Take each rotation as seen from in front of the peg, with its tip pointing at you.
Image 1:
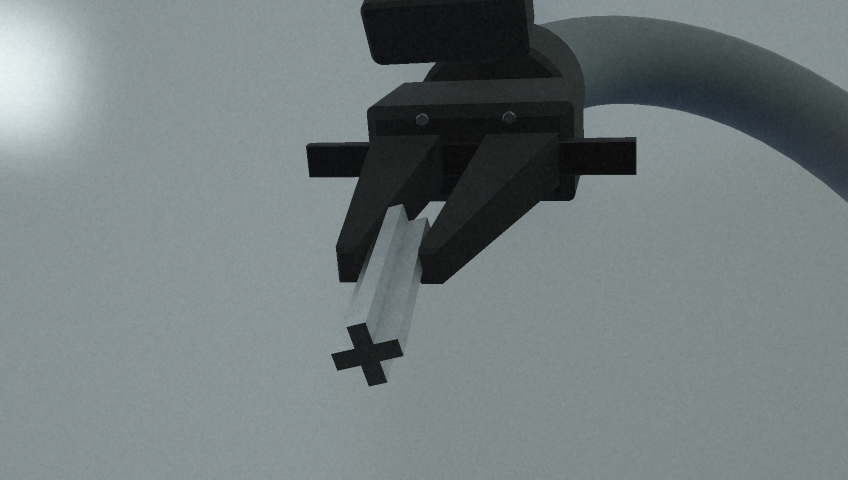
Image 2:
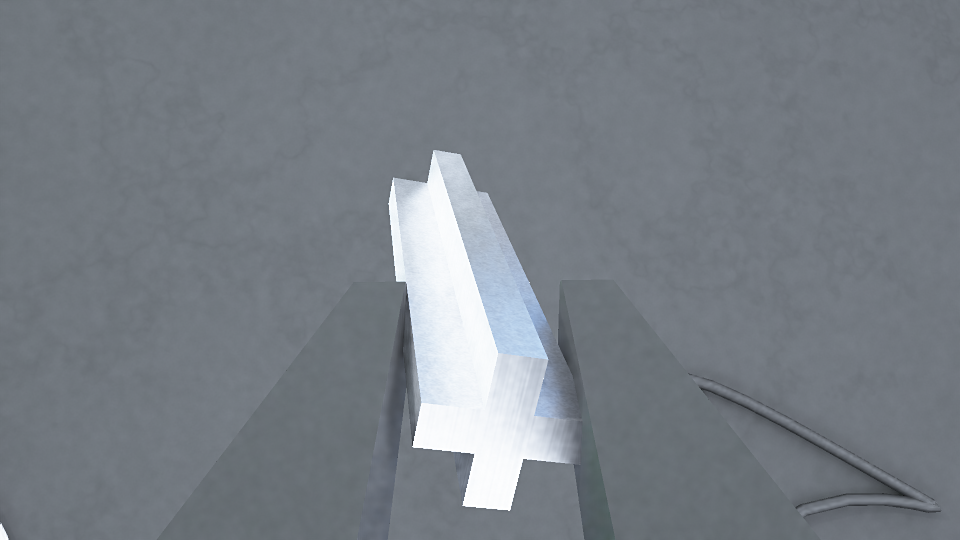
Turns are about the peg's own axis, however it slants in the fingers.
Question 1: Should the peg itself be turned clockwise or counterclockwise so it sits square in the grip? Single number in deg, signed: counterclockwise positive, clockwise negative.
-12.2
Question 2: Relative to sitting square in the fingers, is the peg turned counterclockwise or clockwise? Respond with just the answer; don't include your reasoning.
counterclockwise
